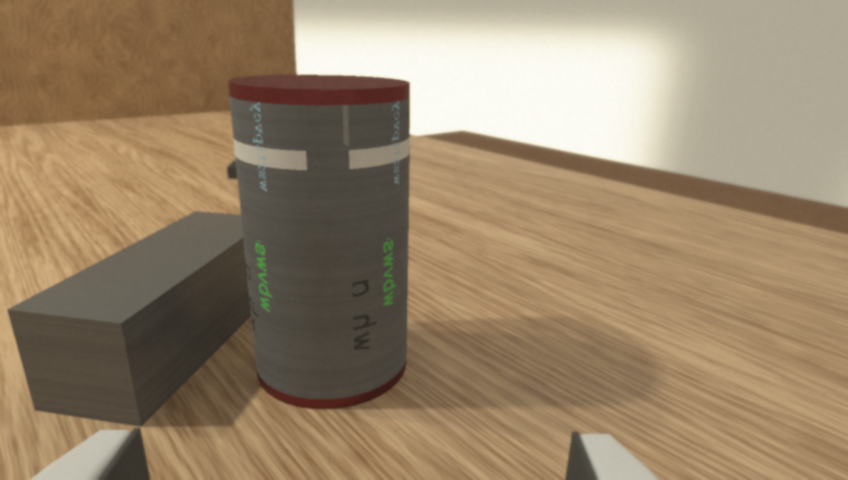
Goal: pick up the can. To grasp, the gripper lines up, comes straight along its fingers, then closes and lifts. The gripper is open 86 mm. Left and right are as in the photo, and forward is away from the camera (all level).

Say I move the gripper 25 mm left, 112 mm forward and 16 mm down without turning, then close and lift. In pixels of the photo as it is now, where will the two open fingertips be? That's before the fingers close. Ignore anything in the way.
[221, 284] and [433, 287]

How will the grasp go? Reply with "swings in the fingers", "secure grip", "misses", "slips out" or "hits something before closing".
secure grip
